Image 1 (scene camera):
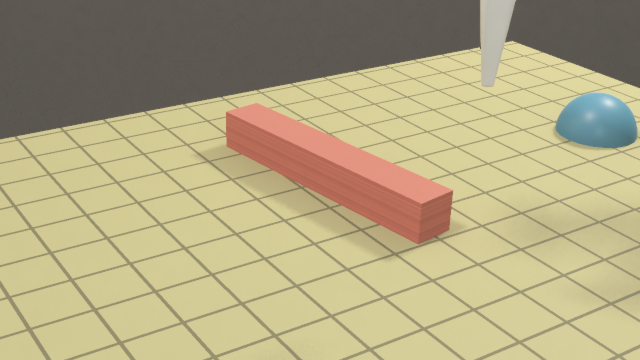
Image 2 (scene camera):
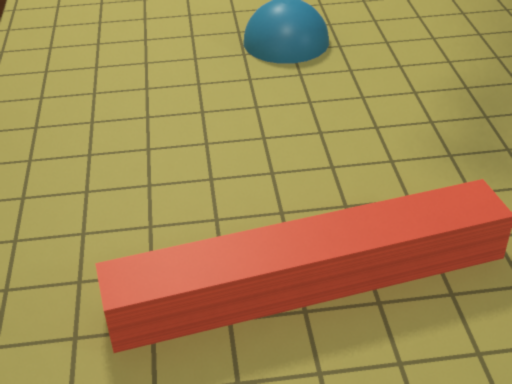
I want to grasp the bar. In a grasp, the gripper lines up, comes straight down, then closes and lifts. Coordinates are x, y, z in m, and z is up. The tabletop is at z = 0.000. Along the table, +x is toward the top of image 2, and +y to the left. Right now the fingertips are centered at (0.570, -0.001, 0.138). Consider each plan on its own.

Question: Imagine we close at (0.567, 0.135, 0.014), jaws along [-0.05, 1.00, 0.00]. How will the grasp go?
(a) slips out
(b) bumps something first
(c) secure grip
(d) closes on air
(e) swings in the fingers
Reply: b

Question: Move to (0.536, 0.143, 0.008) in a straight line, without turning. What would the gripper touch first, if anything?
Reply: The bar

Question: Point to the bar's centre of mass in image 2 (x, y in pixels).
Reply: (309, 260)

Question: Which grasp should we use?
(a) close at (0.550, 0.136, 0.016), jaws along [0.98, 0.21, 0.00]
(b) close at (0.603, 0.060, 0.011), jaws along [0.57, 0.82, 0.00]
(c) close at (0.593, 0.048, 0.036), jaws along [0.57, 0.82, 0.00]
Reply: (a)

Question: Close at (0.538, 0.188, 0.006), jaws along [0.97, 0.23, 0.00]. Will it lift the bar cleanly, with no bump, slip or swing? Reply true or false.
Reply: true

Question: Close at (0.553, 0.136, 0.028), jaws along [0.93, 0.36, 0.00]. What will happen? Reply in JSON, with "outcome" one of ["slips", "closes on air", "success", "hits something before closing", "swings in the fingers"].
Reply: {"outcome": "success"}

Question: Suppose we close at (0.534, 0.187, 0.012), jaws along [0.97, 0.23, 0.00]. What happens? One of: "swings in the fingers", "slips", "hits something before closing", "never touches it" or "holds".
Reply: holds

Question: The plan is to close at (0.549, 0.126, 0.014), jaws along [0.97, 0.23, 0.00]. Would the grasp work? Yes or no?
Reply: Yes

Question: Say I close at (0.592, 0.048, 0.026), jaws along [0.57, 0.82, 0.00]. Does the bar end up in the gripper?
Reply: No

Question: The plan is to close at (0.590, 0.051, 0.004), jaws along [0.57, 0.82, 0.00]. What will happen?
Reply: It slips out as the fingers close.
